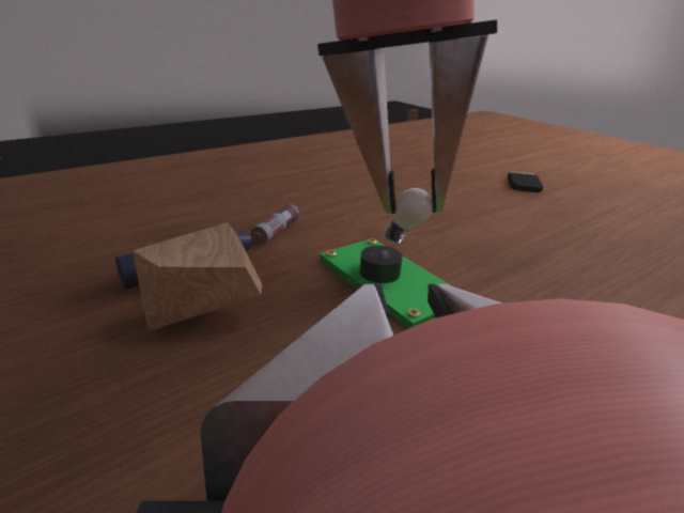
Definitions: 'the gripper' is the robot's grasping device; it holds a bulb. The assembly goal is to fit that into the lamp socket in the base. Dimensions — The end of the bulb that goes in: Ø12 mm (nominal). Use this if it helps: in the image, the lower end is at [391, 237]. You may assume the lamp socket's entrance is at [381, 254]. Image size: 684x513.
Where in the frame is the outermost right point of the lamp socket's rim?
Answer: [391, 255]
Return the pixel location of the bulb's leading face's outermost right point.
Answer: [399, 242]
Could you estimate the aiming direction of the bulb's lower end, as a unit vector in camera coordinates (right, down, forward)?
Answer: [-0.47, 0.70, 0.53]
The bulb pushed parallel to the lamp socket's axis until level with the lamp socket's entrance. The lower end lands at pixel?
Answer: [389, 255]
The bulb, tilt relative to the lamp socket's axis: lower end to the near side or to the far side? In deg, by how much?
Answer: 5° to the far side
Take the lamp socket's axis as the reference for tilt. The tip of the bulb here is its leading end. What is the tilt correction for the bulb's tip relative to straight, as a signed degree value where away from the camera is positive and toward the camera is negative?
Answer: -5°
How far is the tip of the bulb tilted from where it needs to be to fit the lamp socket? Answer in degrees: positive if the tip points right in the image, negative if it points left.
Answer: -27°
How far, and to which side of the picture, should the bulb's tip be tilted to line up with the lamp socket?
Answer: 27° to the right
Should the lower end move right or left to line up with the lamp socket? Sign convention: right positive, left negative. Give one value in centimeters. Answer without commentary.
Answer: -0.51
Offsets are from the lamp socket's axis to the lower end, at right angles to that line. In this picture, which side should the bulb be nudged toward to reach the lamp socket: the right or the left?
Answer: It should be nudged toward the left.
